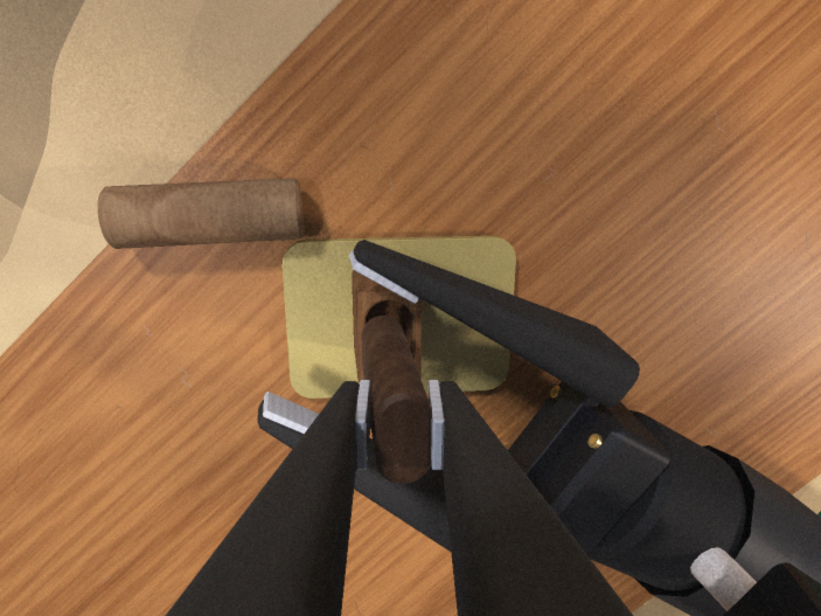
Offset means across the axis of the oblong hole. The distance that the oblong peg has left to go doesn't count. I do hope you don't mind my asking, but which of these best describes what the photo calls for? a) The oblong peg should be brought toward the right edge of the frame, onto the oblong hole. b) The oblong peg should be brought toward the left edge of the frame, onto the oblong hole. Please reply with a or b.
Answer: a
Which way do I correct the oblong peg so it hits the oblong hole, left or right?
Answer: right
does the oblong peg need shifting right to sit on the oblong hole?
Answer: yes
